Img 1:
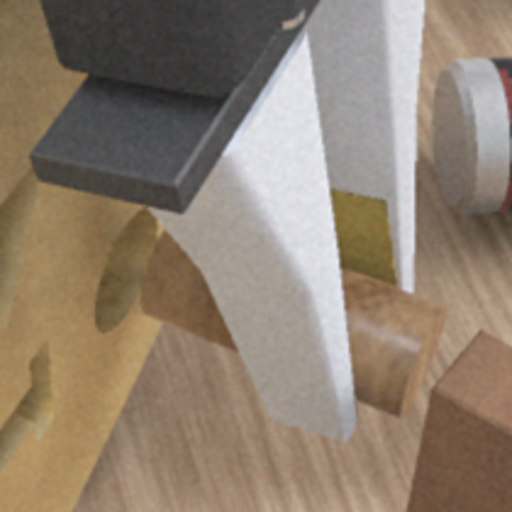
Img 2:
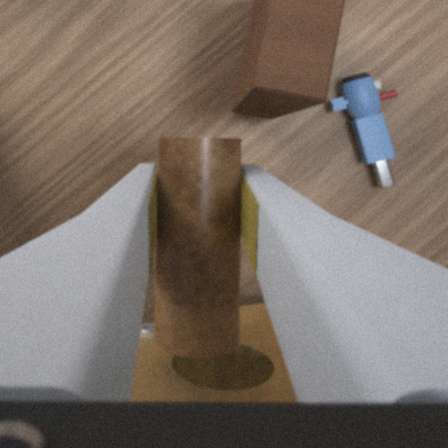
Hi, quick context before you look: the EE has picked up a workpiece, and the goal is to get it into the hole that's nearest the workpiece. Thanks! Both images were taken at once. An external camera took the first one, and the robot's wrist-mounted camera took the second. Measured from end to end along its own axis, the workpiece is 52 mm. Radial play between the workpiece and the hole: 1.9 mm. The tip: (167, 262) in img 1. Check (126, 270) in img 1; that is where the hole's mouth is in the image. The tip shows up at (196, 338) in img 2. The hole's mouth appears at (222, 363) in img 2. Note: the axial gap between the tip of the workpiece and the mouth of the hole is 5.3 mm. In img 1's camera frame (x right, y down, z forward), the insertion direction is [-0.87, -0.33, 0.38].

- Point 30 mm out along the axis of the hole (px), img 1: (270, 327)
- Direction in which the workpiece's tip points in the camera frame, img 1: [-0.87, -0.33, 0.38]
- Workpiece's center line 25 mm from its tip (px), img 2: (198, 240)
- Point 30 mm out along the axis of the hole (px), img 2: (223, 244)
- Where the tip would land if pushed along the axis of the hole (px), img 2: (196, 359)
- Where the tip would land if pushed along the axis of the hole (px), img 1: (143, 253)
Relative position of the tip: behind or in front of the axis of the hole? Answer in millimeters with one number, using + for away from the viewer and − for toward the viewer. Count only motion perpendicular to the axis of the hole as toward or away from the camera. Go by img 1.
+5.4
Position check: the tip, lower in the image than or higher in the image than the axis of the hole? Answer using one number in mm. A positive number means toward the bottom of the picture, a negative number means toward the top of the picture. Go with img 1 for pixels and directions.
-4.3
